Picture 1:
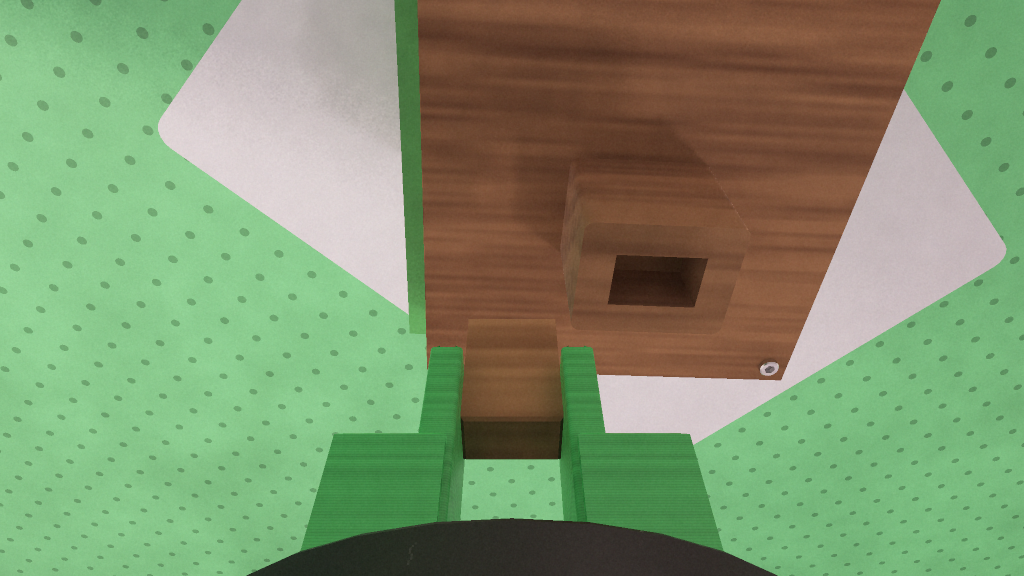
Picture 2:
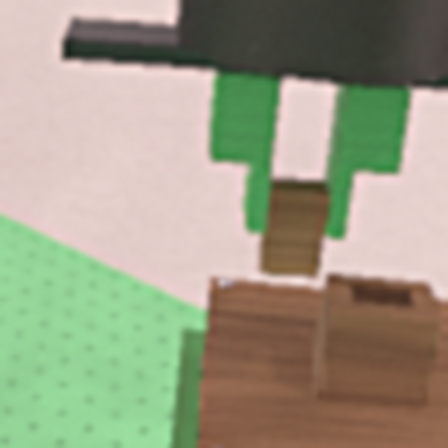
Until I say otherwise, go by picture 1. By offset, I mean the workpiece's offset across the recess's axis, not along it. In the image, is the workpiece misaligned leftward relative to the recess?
Yes
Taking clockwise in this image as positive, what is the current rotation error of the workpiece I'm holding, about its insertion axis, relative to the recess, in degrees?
-3.4°
